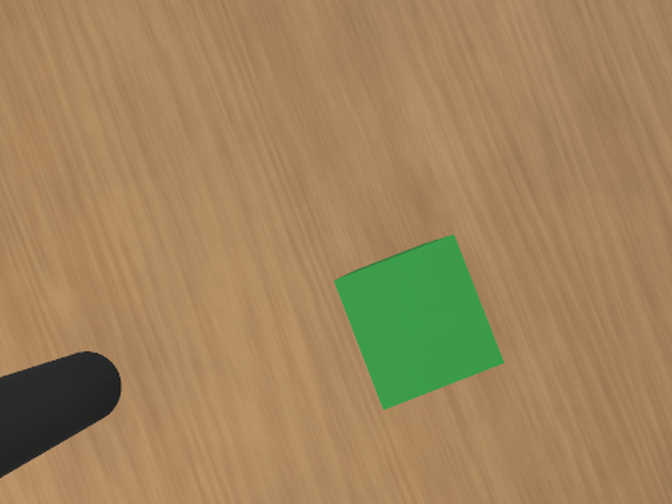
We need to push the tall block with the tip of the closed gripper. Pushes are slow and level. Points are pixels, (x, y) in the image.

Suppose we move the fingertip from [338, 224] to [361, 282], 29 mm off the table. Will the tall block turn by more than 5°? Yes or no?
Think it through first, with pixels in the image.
In the image, it goes mostly down.
The center of mass is at [408, 304]. Projected to the push's height, it's at [406, 300].
The push's line passes left of the center of mass.
Pushing down, left of the center of mass, turns it counterclockwise.
Answer: Yes
